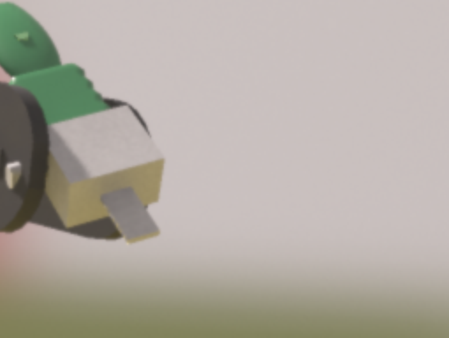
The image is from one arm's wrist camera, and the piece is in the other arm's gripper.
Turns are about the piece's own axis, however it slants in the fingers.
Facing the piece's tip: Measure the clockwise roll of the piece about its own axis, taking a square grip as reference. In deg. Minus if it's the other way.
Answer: -24
